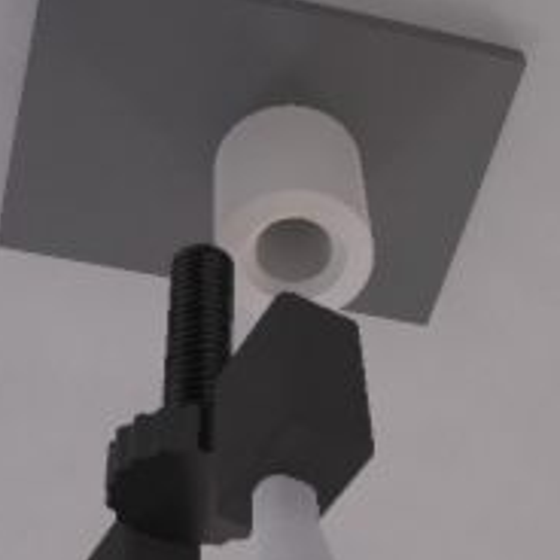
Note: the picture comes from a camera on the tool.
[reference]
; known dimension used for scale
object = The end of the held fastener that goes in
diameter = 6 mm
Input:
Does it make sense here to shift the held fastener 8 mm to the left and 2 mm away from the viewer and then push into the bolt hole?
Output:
No. That move goes the wrong way. Swing the held fastener's tail end 12.4° toward the viewer, pivoting on its tip. Shift the held fastener 8 mm to the right and 2 mm away from the viewer. Then guide it straight in.

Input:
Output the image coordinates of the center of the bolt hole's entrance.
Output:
[294, 257]

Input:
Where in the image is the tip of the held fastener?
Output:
[203, 263]

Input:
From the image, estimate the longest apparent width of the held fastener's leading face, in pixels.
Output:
62 px

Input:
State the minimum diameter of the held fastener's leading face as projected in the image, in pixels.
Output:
43 px

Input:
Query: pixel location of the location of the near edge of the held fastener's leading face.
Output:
[201, 242]

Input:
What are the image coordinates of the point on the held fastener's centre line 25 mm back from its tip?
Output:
[193, 489]

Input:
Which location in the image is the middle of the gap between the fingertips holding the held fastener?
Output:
[207, 459]

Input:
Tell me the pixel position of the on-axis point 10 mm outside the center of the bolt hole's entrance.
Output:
[298, 321]

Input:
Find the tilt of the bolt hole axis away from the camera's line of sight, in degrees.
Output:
34.5°

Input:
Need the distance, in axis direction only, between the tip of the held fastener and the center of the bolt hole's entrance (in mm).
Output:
3 mm

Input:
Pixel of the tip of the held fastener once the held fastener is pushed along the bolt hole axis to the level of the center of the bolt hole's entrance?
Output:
[203, 245]

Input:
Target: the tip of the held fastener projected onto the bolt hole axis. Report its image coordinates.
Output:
[295, 276]

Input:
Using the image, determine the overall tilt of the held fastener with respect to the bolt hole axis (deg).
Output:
12.5°
